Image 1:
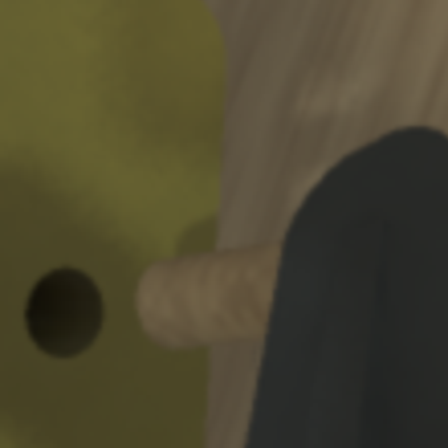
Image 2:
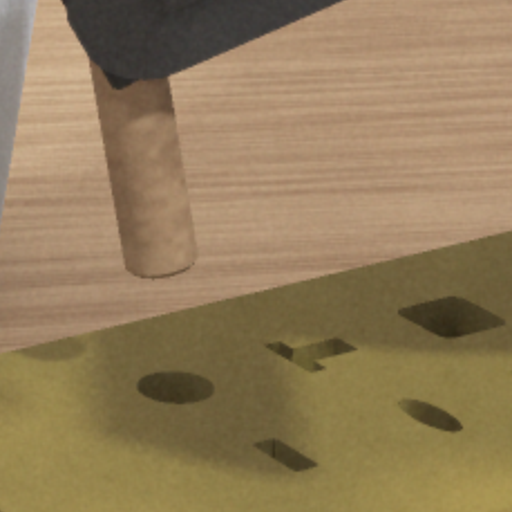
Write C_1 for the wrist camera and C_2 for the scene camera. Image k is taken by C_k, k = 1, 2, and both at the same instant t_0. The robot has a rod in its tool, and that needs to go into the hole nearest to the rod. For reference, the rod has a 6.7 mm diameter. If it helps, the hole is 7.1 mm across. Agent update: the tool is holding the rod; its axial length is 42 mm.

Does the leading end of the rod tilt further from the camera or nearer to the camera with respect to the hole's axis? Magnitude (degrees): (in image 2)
0°
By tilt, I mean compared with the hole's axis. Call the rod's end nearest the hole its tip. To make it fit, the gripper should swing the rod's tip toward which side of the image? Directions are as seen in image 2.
Left
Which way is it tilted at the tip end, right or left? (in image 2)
right
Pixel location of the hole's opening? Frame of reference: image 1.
[65, 312]
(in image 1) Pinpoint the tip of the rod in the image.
[165, 304]
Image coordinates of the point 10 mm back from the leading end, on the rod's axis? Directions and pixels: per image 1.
[264, 291]
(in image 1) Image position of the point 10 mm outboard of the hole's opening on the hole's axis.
[140, 321]
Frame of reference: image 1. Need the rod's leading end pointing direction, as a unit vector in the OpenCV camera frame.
[-0.79, 0.10, 0.60]
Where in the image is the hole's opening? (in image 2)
[175, 387]
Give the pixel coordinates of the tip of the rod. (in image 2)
[162, 266]
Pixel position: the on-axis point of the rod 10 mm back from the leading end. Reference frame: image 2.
[144, 162]
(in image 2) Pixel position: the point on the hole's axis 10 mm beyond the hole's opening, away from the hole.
[180, 285]
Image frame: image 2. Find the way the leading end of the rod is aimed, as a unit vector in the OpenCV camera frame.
[0.18, 0.93, 0.31]
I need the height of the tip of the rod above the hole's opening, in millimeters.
11.8
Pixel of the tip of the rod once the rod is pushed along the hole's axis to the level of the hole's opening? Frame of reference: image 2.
[157, 386]
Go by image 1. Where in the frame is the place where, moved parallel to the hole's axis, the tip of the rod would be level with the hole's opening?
[76, 295]
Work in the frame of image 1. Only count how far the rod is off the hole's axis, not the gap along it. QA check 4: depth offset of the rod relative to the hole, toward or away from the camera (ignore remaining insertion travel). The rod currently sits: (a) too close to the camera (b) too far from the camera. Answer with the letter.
b
